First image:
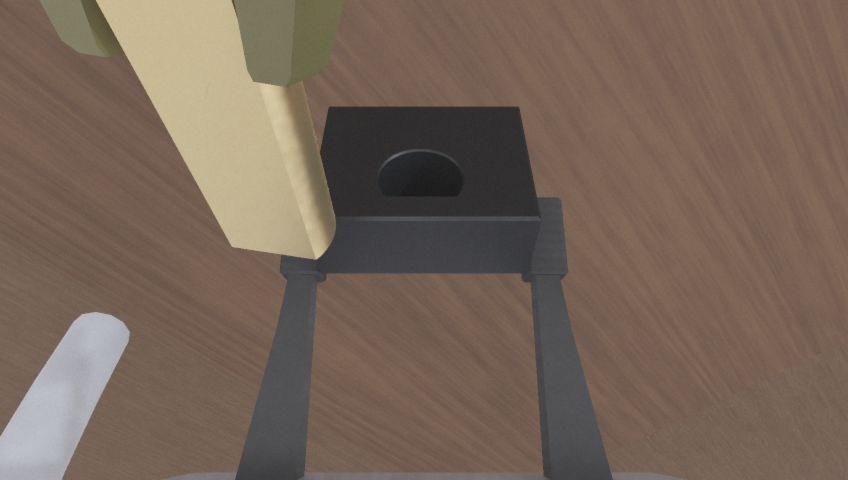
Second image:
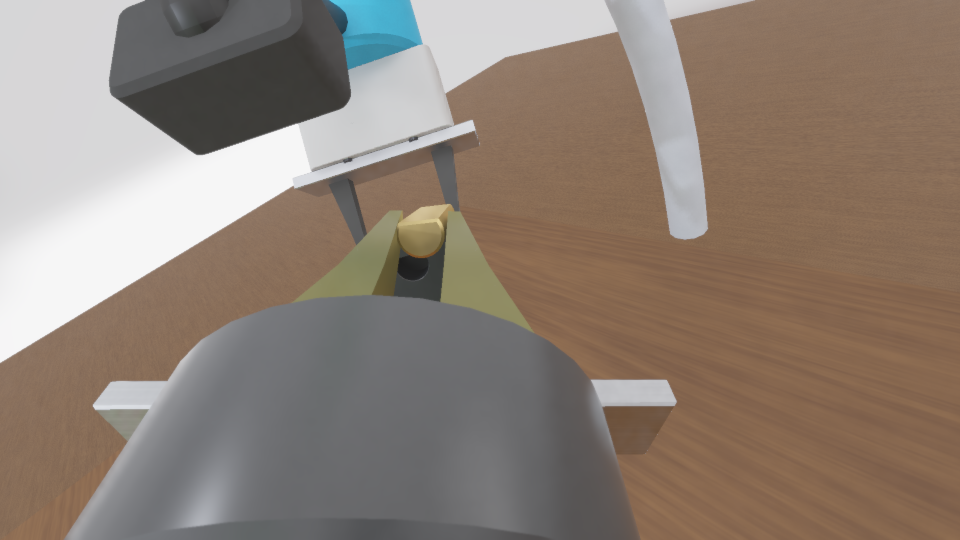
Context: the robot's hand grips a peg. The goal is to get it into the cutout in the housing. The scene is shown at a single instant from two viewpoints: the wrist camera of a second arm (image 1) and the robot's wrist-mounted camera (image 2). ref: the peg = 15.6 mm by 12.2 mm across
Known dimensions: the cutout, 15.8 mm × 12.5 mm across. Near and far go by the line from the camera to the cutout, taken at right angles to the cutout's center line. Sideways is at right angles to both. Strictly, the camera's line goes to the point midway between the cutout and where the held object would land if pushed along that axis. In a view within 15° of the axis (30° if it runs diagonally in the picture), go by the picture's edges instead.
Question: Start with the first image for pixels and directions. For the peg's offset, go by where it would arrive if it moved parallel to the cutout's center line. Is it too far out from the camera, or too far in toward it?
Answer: Too far in toward the camera, 16 mm.

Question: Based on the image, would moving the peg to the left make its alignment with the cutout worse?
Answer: Yes

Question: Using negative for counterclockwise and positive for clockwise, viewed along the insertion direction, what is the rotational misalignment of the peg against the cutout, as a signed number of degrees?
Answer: +10°

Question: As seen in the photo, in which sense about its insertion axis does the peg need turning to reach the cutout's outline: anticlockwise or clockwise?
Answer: anticlockwise

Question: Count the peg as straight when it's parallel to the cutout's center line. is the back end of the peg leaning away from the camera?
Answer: no

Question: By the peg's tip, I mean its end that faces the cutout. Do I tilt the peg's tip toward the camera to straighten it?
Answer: Yes.
